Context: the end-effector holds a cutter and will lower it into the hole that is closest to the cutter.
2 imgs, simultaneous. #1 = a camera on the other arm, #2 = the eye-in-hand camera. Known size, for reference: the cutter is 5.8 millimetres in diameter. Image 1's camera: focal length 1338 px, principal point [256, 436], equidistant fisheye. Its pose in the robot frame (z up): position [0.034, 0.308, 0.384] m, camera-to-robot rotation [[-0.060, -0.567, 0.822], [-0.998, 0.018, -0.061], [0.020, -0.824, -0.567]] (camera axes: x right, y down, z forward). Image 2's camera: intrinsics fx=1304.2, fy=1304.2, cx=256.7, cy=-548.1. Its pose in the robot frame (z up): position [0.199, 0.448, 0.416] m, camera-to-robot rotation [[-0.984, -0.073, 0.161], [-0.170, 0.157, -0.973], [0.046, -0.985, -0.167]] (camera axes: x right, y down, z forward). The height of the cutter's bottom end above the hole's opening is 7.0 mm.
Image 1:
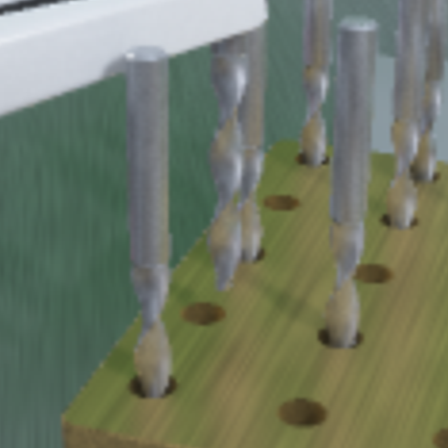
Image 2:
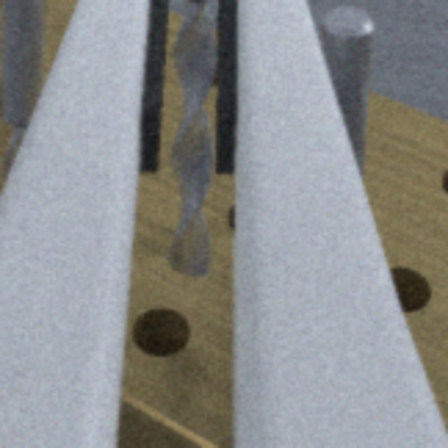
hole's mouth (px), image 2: [161, 331]
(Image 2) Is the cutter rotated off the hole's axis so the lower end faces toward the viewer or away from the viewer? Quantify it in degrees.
1° toward
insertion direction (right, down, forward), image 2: [-0.05, 0.98, 0.17]
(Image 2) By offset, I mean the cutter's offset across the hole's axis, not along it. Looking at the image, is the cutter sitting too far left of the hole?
No
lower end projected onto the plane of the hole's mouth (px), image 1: [223, 321]
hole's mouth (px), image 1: [203, 313]
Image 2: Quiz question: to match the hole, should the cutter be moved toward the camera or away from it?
Toward it
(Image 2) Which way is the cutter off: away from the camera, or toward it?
away
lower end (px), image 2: [189, 268]
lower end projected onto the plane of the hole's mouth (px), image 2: [187, 314]
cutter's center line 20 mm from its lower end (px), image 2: [192, 129]
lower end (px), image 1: [224, 284]
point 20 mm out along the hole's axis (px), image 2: [166, 194]
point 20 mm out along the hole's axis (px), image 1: [203, 205]
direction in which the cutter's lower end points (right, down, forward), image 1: [-0.03, 0.83, 0.55]
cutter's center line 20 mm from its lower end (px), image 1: [226, 170]
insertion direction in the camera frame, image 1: [-0.02, 0.82, 0.57]
